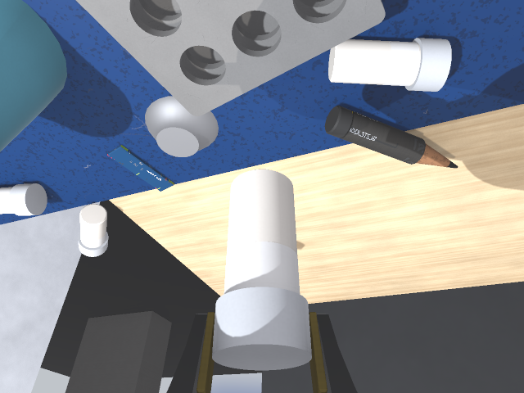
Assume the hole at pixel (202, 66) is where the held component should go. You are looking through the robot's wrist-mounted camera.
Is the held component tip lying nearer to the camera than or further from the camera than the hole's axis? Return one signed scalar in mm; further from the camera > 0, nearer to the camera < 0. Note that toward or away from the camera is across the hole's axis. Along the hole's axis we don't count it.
-14.0
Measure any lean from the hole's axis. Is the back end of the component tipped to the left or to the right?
right
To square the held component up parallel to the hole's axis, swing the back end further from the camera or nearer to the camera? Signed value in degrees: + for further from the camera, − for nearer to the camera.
0
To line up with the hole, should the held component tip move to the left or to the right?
left
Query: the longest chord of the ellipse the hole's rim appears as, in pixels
47 px
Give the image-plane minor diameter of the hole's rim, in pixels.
38 px
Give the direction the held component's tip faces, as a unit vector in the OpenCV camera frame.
[0.00, -0.80, 0.59]
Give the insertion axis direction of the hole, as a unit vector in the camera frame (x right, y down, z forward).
[0.04, -0.80, 0.60]
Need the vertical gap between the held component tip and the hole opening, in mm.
80.6 mm
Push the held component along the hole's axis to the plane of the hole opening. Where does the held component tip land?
x=269, y=53
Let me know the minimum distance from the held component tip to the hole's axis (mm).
33.6 mm
